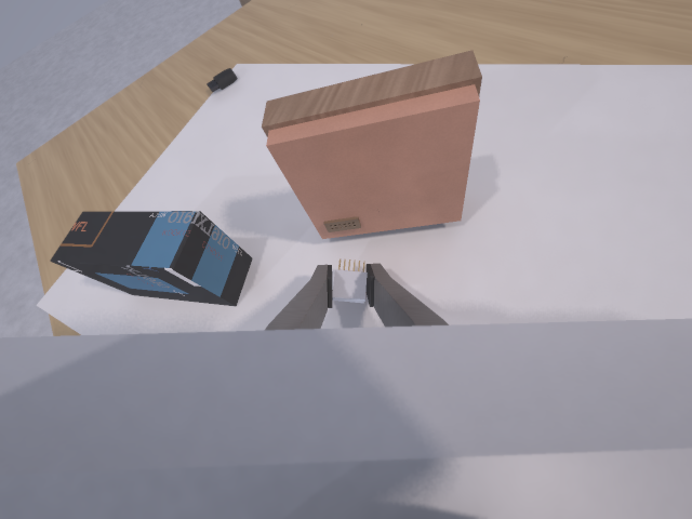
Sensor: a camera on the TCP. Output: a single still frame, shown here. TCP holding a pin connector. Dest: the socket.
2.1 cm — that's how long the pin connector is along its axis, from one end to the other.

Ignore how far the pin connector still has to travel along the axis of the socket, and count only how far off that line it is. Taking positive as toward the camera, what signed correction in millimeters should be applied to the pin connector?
+3.4 mm

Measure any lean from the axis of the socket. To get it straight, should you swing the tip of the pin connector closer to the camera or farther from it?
farther

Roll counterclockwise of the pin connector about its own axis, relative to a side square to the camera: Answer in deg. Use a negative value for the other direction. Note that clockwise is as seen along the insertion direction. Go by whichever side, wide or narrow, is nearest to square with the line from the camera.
1

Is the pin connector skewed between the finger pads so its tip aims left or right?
Right

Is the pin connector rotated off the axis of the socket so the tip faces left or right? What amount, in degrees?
6° right

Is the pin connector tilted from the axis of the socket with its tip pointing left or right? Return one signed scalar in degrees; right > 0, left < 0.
6

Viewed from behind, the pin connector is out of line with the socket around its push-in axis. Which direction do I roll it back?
Counterclockwise

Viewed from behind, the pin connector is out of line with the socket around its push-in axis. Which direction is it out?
Clockwise
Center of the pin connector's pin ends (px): (352, 261)
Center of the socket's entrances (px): (342, 226)
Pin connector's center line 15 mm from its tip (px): (349, 288)
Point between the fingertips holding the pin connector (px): (349, 278)
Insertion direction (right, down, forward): [0.00, -0.88, 0.47]
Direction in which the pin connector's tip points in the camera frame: [0.10, -0.92, 0.39]
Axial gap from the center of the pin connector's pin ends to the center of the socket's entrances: 19.9 mm
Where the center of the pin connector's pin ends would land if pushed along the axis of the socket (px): (351, 229)
